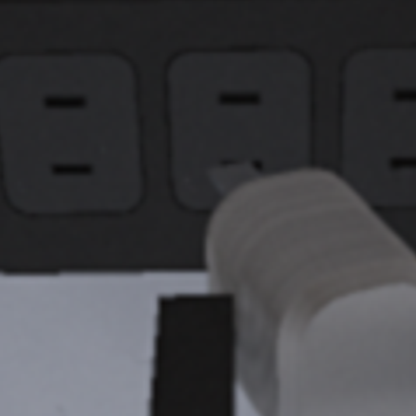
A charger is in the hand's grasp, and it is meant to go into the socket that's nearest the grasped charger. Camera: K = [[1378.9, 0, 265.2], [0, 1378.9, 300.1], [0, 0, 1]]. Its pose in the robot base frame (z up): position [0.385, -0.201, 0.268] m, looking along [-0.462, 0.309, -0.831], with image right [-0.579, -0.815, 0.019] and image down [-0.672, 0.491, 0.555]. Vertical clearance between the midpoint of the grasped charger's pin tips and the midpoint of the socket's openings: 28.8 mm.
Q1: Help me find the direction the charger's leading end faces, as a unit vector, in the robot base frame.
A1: [0.20, 0.30, -0.93]
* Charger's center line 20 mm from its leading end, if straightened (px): [228, 277]
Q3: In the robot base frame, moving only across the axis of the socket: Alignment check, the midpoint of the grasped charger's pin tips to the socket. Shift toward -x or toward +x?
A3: -x
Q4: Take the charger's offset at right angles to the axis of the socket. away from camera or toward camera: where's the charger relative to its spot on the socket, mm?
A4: toward camera, 2.3 mm
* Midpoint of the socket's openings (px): [240, 132]
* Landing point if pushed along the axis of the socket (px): [229, 120]
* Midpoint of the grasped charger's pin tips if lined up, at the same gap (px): [241, 219]
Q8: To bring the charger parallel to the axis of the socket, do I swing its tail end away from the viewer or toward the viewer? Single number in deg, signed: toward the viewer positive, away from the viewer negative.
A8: -1
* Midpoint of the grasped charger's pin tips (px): [229, 205]
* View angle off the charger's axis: 35°
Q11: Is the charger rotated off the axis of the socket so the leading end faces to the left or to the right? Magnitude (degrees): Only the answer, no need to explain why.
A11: 21° left
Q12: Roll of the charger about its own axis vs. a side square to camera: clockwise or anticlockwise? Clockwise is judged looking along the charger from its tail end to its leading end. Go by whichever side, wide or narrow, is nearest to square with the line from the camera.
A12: Clockwise
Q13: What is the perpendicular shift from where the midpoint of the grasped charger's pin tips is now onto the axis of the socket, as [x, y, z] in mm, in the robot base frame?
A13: [-3.0, -0.1, 0.0]
